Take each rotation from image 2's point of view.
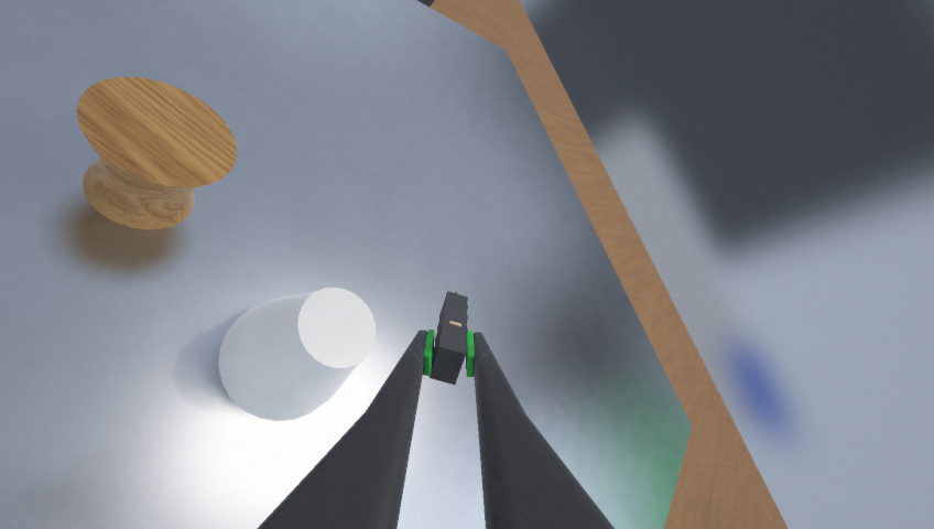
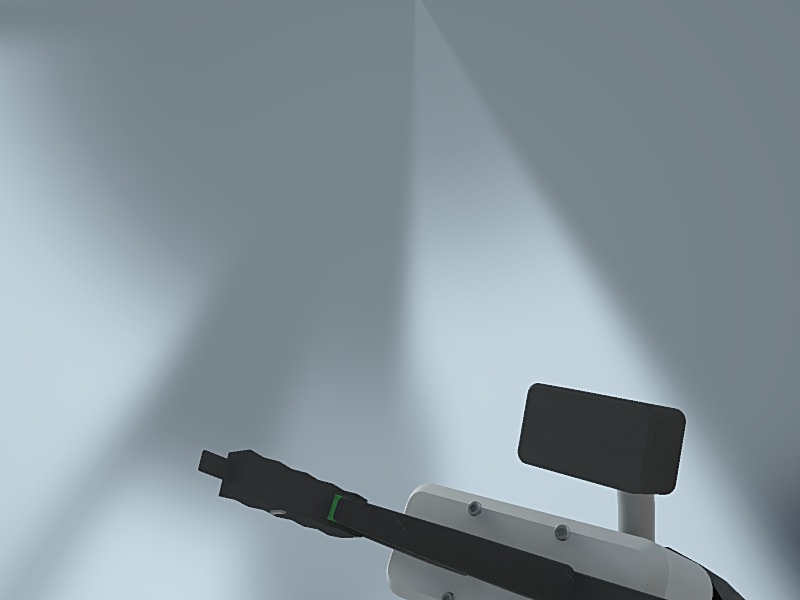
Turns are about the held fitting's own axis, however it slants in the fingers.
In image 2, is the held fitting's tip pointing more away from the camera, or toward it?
toward
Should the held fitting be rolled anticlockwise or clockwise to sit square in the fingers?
clockwise
